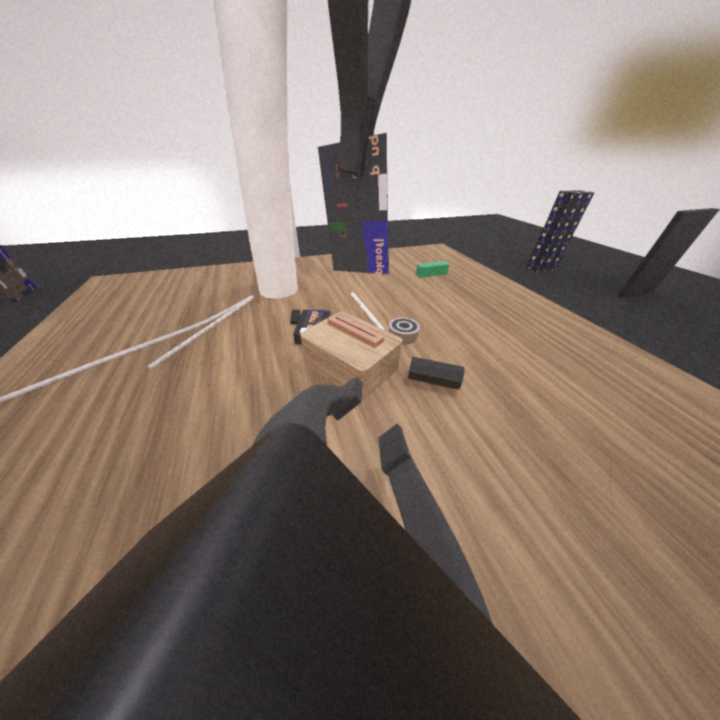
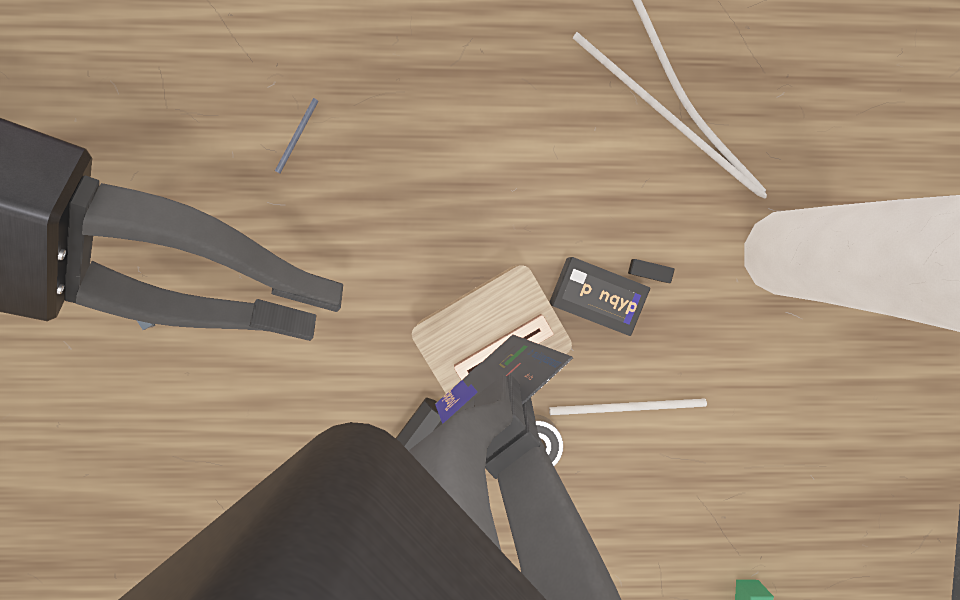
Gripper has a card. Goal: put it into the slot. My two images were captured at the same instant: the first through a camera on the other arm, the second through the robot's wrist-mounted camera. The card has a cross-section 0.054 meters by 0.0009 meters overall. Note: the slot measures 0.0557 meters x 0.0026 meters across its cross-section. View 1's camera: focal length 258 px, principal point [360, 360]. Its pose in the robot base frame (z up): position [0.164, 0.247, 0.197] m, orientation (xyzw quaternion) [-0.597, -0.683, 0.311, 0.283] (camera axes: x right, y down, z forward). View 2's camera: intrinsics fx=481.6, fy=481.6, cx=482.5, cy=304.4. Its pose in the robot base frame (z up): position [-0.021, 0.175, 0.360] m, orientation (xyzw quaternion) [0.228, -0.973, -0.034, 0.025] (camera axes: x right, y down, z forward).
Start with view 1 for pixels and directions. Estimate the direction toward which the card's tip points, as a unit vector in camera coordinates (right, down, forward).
[0.08, 0.84, 0.54]
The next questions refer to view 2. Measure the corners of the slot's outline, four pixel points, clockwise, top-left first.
[466, 370], [539, 327], [541, 331], [468, 373]
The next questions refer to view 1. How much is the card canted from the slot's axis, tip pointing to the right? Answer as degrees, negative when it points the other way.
5
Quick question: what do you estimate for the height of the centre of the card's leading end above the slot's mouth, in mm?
66.7
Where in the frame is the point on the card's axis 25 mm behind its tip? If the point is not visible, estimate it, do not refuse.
[357, 240]
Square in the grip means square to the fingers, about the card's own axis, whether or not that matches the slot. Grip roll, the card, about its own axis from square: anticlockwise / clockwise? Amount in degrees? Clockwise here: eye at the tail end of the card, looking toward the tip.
0°
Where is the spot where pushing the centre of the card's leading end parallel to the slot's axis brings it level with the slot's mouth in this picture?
[358, 337]
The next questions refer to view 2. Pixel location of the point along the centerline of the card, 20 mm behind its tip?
[481, 375]
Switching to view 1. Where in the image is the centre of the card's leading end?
[359, 272]
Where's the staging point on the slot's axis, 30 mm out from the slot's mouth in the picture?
[354, 301]
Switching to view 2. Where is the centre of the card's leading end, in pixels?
[474, 369]
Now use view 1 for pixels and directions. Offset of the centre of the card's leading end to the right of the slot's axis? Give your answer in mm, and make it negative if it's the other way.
4.4
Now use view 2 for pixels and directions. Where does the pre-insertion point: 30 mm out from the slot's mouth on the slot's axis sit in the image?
[507, 359]
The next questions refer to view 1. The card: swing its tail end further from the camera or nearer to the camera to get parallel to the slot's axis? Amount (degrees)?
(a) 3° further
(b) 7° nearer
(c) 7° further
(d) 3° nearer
b
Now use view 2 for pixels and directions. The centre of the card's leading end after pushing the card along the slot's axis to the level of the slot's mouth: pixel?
[473, 347]
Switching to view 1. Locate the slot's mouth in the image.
[354, 326]
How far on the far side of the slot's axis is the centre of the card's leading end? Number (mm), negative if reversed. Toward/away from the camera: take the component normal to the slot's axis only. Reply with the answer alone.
-19.8
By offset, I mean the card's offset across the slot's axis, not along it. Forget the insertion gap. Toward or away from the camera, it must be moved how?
Away from the camera
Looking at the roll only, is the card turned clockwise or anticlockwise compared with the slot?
anticlockwise
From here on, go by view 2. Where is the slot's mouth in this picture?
[503, 350]
